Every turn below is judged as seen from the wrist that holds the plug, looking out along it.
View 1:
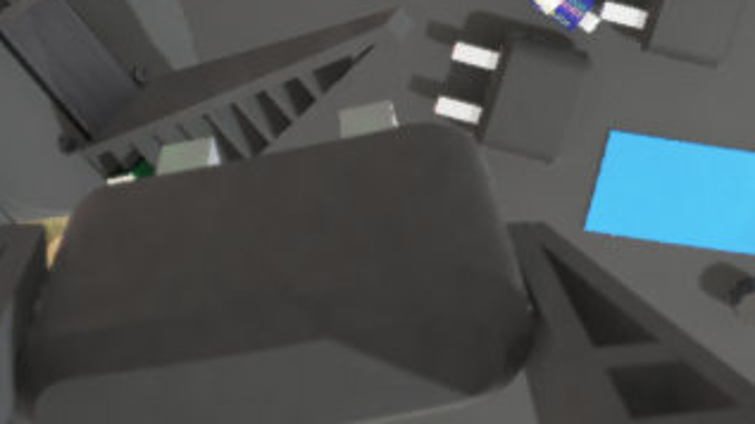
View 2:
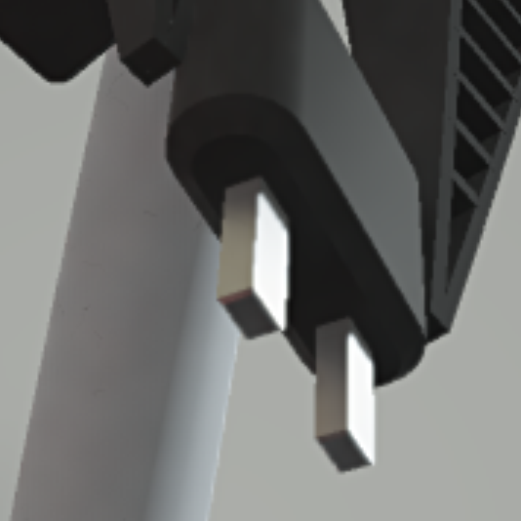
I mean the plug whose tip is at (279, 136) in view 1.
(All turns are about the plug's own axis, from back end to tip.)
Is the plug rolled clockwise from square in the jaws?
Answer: No
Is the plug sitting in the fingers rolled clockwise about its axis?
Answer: No
